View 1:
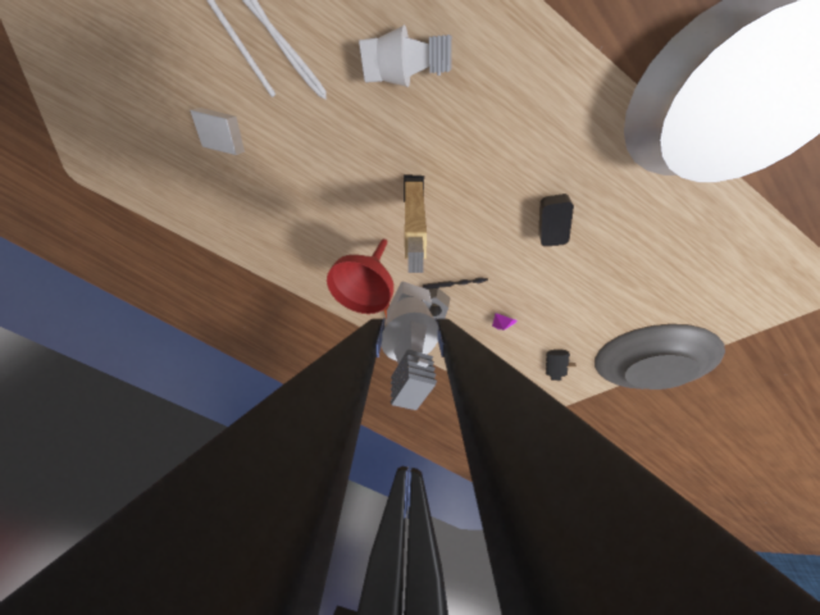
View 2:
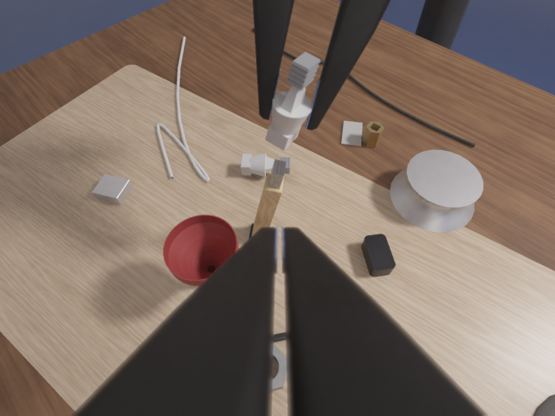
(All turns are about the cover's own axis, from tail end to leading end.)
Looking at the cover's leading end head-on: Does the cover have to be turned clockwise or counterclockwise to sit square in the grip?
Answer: clockwise

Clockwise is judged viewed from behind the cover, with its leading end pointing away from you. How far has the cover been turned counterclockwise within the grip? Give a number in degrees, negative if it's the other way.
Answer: -23.5

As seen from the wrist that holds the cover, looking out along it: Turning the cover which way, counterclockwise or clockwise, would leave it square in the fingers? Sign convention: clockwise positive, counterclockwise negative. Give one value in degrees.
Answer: -23.5

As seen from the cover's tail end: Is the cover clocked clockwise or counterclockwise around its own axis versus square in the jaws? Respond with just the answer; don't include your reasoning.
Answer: clockwise

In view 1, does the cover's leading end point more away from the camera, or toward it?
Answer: away
